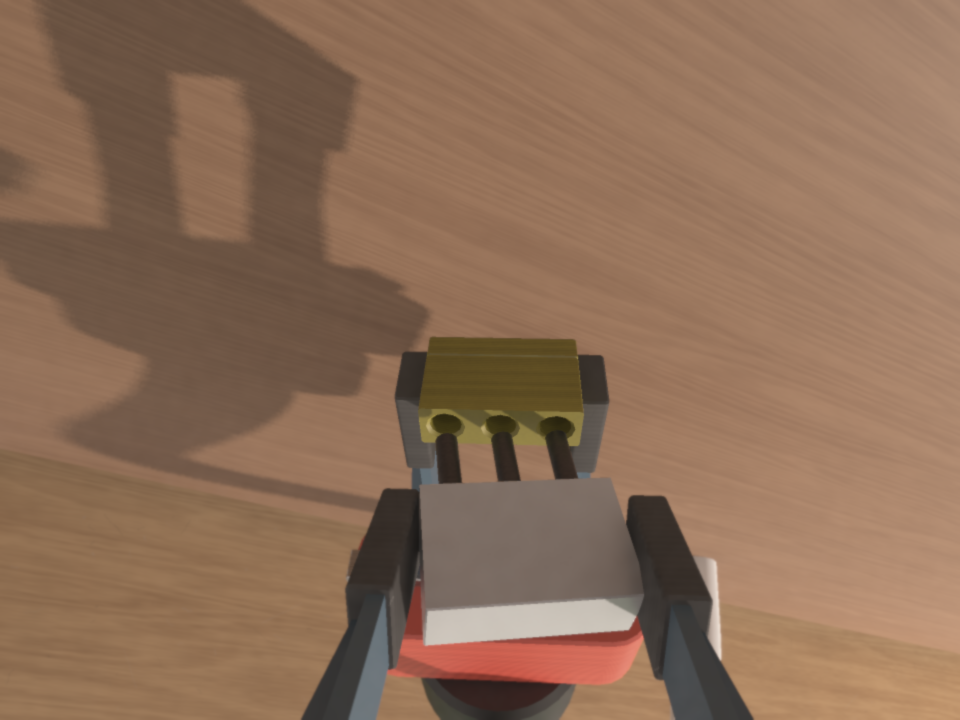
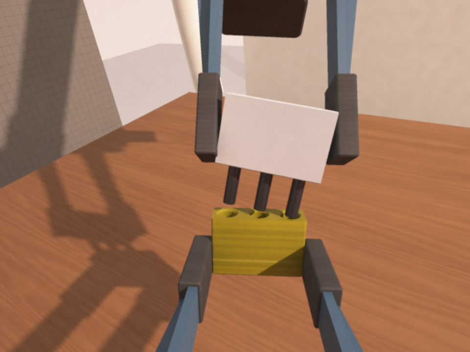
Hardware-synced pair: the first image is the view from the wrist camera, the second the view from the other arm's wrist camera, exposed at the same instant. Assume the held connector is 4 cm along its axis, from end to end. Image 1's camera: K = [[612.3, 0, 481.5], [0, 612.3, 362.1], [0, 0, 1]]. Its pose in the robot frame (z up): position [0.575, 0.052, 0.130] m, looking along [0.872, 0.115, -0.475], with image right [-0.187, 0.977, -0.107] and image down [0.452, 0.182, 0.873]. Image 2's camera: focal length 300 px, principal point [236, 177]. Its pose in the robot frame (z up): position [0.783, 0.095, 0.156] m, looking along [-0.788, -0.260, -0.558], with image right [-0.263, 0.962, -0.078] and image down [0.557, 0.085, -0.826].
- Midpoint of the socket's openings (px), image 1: [500, 427]
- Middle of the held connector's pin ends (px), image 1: [501, 438]
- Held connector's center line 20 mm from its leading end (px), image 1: [516, 518]
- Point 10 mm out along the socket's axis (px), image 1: [499, 464]
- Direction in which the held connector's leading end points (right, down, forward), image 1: [-0.11, -0.67, 0.73]
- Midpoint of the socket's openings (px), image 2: [258, 213]
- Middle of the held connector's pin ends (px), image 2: [259, 209]
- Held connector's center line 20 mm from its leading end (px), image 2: [269, 158]
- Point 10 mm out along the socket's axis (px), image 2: [259, 189]
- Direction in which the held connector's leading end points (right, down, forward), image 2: [-0.17, 0.95, 0.27]
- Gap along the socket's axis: 2.4 mm
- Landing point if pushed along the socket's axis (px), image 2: [259, 214]
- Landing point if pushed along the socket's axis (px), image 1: [501, 430]

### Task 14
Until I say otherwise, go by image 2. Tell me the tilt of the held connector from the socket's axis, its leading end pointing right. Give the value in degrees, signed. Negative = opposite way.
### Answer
-9

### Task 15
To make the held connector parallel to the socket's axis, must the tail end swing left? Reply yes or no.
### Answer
Yes

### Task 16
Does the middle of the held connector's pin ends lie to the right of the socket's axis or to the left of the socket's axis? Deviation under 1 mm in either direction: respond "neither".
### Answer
neither

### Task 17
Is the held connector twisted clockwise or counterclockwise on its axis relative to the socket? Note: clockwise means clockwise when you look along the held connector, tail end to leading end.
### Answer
Clockwise

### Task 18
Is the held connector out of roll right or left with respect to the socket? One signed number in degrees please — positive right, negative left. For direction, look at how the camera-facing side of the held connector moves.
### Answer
-6

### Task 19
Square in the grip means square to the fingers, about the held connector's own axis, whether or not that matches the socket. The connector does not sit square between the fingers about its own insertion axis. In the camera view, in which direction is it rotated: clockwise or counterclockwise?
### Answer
Clockwise

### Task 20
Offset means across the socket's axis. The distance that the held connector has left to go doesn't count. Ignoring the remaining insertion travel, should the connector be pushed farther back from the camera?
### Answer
Yes.

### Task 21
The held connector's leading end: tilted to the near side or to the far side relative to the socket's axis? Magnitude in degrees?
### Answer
1° to the near side
